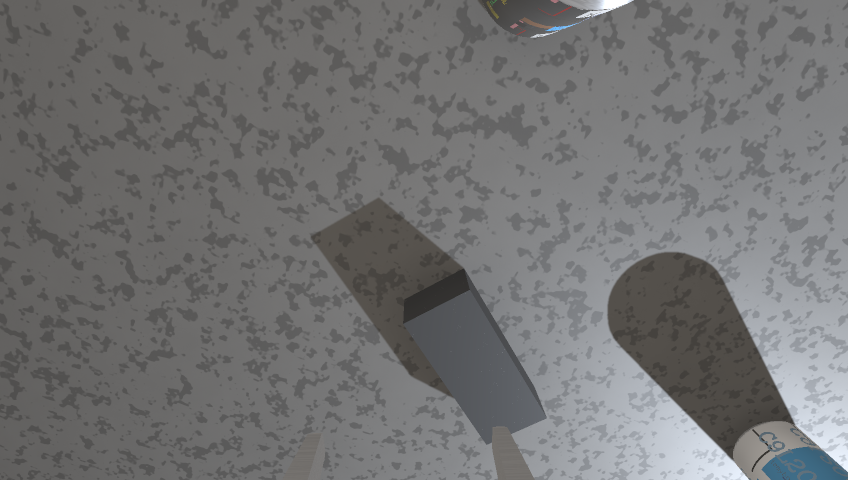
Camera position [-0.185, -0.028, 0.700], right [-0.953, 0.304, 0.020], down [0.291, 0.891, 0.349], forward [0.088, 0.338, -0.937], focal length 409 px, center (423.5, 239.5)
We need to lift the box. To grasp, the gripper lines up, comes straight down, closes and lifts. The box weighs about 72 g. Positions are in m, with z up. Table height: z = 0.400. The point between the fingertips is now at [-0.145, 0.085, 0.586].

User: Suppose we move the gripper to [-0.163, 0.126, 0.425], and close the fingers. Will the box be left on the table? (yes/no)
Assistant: yes

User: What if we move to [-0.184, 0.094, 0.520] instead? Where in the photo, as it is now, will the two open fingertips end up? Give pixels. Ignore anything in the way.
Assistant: [428, 331] and [547, 327]

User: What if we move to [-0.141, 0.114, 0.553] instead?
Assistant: [355, 431] and [487, 427]

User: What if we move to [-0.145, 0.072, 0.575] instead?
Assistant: [316, 392] and [478, 387]

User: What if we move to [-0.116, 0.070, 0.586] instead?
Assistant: [229, 431] and [400, 425]

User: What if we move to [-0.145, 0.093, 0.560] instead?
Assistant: [343, 407] and [486, 402]

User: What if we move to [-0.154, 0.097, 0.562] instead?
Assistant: [366, 411] and [509, 406]

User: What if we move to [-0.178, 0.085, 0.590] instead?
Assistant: [408, 428] and [584, 422]
